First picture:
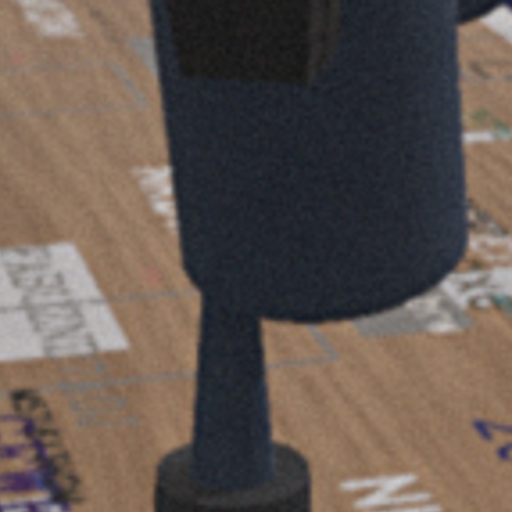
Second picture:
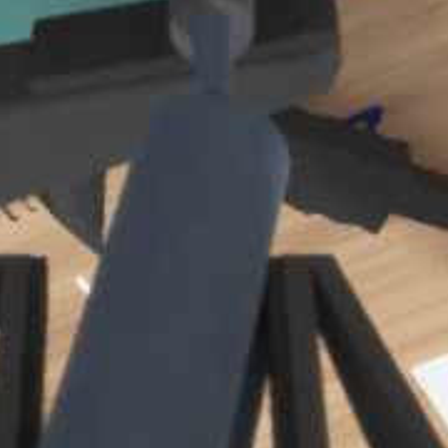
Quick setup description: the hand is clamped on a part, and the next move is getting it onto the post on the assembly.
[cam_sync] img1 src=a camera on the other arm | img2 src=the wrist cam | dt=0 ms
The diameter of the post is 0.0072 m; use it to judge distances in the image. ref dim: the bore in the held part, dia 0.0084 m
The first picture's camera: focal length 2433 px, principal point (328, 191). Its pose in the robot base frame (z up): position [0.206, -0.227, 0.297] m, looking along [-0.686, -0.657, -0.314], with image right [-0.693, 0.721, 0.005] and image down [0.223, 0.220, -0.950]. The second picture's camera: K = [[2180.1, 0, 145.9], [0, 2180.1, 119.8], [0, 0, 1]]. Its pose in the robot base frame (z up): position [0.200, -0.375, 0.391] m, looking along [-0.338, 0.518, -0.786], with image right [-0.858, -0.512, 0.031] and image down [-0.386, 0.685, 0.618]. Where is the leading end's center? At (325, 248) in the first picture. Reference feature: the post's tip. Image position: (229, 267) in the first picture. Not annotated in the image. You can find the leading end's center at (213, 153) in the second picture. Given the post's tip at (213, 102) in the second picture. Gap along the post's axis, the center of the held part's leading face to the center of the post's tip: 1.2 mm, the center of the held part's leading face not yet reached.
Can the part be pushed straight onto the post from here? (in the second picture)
Not yet. Swing the part's back end 10.2 degrees right and 2.7 degrees farther from the camera, pivoting on its leading end. Move the part 4.0 mm closer to the camera. Then push it straight on.
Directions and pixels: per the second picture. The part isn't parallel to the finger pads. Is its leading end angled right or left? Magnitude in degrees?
Right, 10.7 degrees
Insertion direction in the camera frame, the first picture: [0.00, 0.94, 0.35]
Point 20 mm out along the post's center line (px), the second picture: (218, 284)
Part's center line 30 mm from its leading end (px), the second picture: (139, 429)
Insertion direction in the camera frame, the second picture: [0.01, -0.62, 0.78]
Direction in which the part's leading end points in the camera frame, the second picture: [0.19, -0.58, 0.79]
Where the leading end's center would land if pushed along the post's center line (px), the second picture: (213, 143)
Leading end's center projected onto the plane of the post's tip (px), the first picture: (325, 275)
